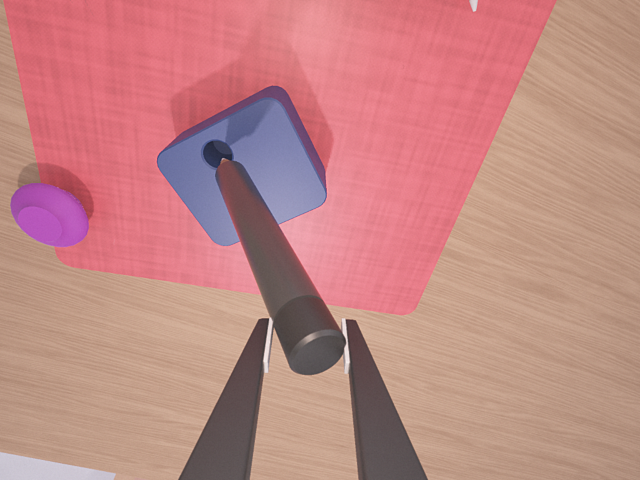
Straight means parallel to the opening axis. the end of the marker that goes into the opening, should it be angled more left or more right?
right
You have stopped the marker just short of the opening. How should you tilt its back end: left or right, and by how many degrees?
Left, 21°
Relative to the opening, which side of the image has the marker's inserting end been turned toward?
Left
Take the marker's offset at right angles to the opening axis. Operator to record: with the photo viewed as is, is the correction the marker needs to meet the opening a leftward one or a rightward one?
Leftward
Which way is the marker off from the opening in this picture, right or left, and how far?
Right, 5 mm
